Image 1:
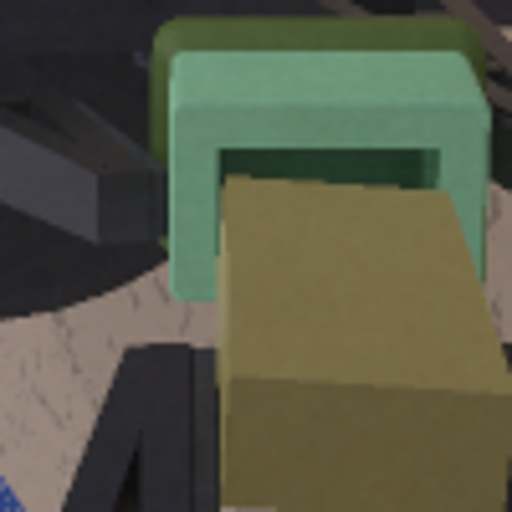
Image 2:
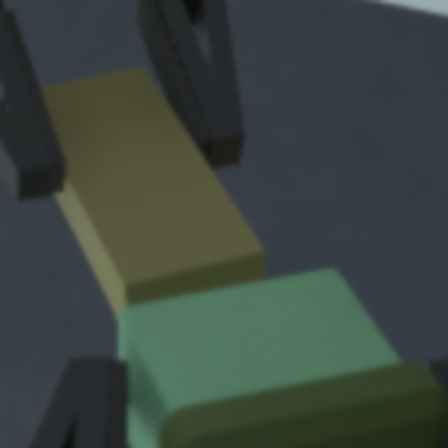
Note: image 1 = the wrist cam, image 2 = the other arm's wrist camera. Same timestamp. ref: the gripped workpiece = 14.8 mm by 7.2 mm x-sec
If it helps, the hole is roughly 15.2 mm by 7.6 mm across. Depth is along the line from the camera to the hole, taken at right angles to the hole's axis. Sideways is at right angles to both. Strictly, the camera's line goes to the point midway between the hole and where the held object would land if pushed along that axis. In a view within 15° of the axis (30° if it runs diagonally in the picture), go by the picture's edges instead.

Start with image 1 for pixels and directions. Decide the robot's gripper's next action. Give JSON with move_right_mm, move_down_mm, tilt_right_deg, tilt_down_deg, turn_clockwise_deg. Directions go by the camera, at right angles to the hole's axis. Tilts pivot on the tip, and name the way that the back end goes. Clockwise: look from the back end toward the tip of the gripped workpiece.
{"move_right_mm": 0.1, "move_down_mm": 0.0, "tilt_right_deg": 0, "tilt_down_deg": 0, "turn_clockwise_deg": -4}
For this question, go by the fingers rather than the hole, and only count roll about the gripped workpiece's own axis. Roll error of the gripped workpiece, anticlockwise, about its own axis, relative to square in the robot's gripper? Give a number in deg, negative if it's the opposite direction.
-4.0
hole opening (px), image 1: [328, 202]
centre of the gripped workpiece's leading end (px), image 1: [332, 236]
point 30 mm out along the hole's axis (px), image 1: [349, 330]
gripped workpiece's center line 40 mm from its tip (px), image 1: [365, 436]
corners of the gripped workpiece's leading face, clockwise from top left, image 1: [224, 176], [449, 191], [438, 296], [217, 281]
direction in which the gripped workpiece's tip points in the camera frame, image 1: [-0.02, -0.34, 0.94]
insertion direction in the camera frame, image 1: [-0.02, -0.34, 0.94]
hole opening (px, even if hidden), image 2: [227, 347]
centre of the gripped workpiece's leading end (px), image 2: [197, 297]
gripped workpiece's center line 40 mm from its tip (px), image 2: [91, 114]
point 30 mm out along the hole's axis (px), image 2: [138, 193]
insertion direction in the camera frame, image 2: [0.31, 0.59, -0.74]
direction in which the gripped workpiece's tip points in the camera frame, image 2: [0.31, 0.59, -0.74]
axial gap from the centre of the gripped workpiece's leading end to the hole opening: 9 mm
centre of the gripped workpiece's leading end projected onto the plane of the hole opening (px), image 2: [226, 347]
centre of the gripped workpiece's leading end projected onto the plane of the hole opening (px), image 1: [327, 202]
